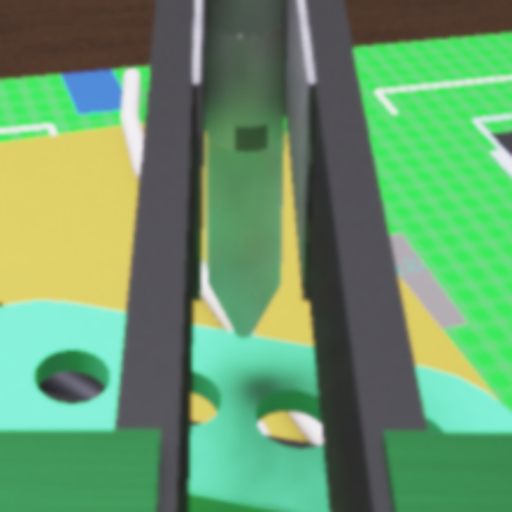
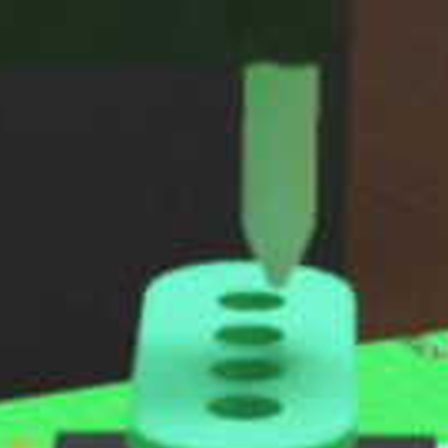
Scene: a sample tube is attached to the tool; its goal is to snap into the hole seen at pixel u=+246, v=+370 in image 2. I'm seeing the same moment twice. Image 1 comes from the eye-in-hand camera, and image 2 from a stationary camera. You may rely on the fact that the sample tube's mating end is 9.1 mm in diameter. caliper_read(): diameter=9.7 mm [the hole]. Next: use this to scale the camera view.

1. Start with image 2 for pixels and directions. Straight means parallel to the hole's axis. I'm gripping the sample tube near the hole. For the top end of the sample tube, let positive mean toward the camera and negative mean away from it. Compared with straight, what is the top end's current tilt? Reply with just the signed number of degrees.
-5
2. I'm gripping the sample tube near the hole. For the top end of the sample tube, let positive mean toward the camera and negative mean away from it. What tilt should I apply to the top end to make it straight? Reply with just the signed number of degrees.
5
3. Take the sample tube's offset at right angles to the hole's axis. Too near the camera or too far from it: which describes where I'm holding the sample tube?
Too far from it.
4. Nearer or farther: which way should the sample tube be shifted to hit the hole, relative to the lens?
Nearer
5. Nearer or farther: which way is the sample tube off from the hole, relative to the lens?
Farther
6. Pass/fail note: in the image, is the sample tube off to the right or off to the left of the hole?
Off to the right
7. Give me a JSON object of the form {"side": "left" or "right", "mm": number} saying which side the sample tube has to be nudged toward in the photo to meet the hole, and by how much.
{"side": "left", "mm": 3.6}
